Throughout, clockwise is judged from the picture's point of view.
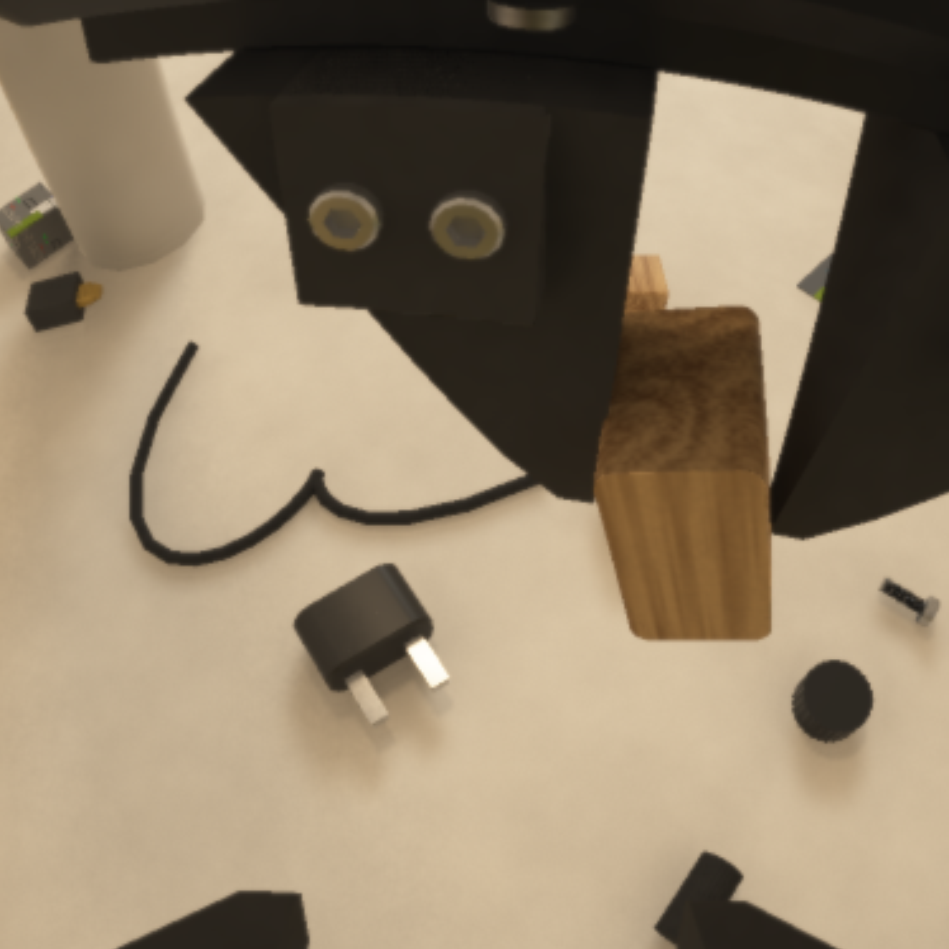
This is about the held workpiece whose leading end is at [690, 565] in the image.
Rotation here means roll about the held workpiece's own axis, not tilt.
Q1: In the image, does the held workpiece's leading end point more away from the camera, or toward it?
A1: toward

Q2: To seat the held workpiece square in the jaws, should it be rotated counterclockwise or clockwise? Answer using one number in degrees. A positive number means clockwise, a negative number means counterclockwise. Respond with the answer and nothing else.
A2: 17

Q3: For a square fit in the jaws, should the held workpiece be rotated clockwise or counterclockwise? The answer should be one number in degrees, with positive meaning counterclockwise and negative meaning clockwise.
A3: -17
